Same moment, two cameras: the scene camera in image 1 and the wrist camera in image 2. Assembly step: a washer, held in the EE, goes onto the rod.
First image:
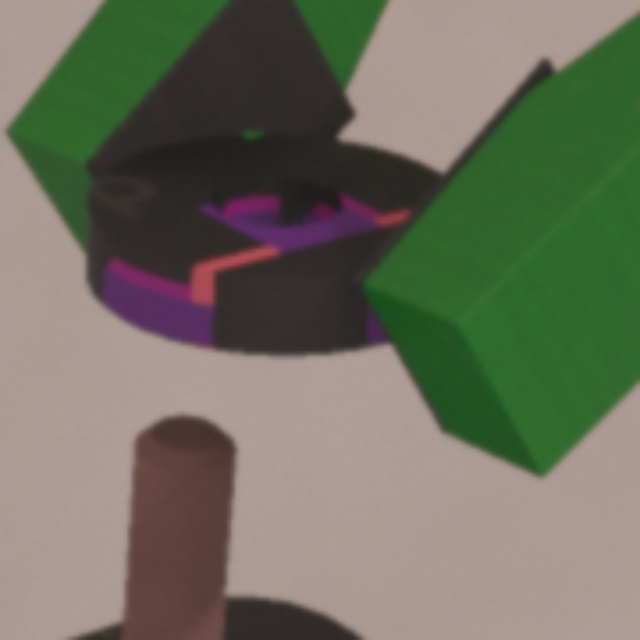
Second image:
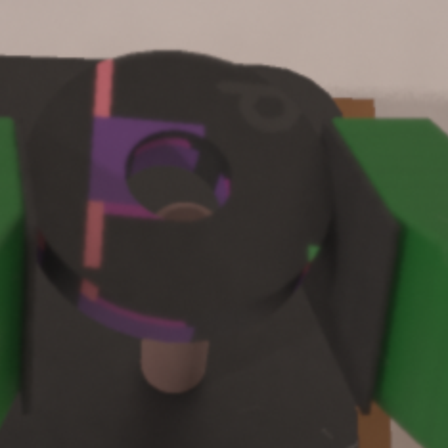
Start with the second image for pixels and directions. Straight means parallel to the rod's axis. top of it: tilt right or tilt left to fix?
left
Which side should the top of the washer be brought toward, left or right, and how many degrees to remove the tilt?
Left, 6°
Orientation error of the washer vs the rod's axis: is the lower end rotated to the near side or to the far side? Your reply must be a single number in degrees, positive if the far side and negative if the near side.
1
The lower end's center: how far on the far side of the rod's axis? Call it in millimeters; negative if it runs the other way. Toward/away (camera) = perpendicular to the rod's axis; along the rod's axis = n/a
-5
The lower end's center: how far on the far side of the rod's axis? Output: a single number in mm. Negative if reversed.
-5
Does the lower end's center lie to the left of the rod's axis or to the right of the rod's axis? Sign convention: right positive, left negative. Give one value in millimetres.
-2
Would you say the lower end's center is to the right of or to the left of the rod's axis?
Left
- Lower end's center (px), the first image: (274, 281)
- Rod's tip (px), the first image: (186, 433)
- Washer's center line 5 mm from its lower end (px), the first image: (276, 208)
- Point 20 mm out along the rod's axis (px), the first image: (206, 158)
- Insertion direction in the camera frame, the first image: [-0.03, 0.87, 0.50]
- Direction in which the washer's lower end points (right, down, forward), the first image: [0.00, 0.91, 0.41]
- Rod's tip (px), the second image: (185, 228)
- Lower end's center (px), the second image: (168, 209)
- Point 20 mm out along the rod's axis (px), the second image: (198, 96)
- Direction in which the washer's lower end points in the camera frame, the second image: [0.00, 0.51, 0.86]
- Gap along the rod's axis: 11 mm
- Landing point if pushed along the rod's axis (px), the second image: (163, 273)
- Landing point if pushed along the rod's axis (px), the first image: (262, 427)
